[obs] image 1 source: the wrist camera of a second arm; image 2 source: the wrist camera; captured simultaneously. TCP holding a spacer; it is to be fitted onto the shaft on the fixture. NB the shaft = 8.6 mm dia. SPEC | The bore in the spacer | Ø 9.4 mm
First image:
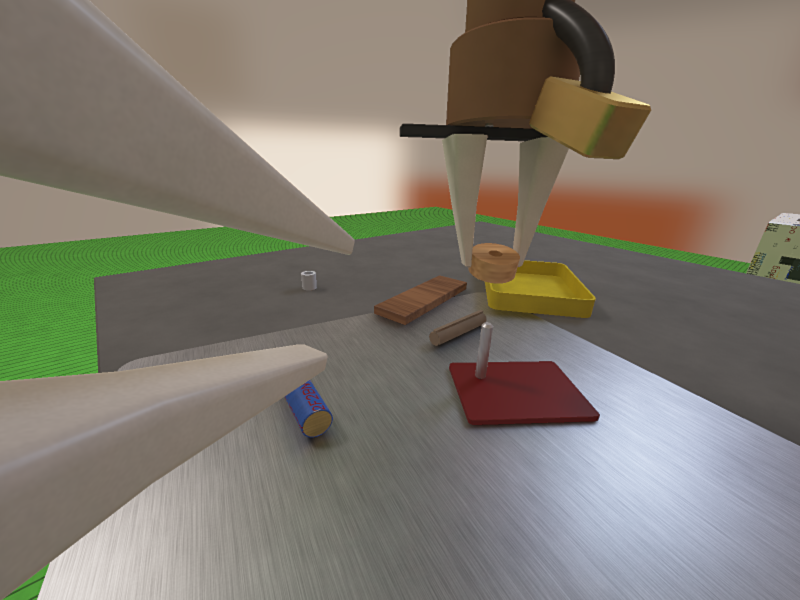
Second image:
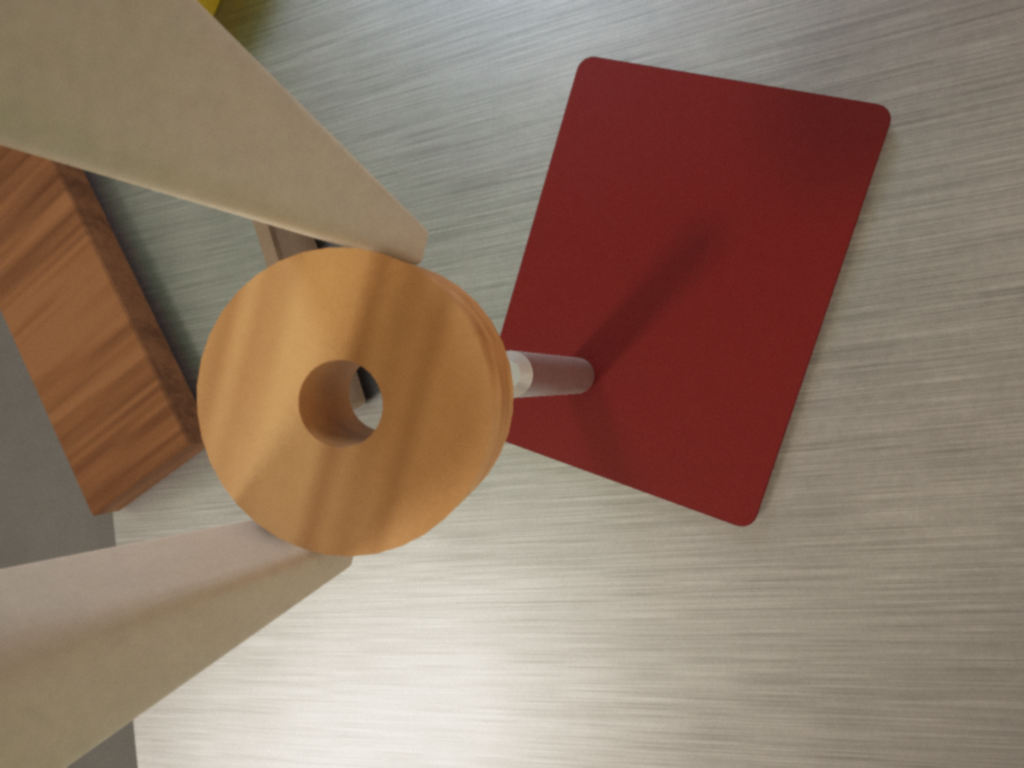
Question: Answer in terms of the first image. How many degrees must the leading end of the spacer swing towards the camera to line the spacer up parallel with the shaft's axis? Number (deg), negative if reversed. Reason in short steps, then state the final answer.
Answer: If it were straight, the spacer would be seen about 73° from end-on
It's seen about 62° from end-on
Its back end leans 73 - 62 = 11° towards the camera, so its leading end points away from the camera
Final answer: 11
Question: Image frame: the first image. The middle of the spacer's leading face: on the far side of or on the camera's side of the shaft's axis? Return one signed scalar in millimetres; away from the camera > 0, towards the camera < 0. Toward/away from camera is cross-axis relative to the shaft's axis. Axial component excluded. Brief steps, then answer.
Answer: The first image: leading end at x=491, y=271, shaft at x=487, y=323
The second image: leading end at x=384, y=394, shaft at x=507, y=374
Let g be the gap along the axis, d the offset away from the first image's camera, and s the offset to the right in the first image
s ≈ -2.6 mm
In the first image it looks 37.2 mm out along the axis: 0.9 g + 0.43 d = 37.2
In the second image it looks 2.8 mm across the axis (down is positive): -0.59 d - 0.8 s = 2.8
Solving: g = 41.9 mm, d = -1.2 mm
Final answer: -1.2
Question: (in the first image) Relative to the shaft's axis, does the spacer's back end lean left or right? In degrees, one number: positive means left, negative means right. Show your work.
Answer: Leading end at x=491, y=271
10 mm back along its center line: x=494, y=259
If it were straight, that would be at x=493, y=257
The difference has a component of 1.1 px right
At about 1.47 px/mm, that's 1.1 / 1.47 = 0.7 mm
Its back end leans asin(0.7 / 10) = 4° that way, so its leading end points left
Final answer: -4
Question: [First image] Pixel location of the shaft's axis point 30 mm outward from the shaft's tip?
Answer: x=493, y=286
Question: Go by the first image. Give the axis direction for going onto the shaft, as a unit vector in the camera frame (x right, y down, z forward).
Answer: [-0.03, 0.92, 0.39]
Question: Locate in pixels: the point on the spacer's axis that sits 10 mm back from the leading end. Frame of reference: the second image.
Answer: x=355, y=400
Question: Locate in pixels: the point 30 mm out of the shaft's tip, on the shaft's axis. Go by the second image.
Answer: x=431, y=372
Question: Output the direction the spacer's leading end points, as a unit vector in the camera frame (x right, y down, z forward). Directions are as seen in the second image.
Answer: [0.15, -0.07, 0.99]
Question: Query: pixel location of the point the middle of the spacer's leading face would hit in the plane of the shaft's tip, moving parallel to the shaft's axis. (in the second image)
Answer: x=503, y=389
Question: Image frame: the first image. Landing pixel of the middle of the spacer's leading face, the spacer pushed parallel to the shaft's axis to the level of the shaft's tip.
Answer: x=484, y=323
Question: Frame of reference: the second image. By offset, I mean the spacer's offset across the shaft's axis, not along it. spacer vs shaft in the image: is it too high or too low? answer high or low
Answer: low
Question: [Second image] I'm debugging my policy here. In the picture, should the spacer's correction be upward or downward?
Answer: Upward
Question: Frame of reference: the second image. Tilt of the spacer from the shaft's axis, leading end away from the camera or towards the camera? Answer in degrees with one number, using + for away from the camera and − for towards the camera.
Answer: 11
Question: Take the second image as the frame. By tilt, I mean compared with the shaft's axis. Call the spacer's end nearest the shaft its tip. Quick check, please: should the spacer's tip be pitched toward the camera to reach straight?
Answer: Yes
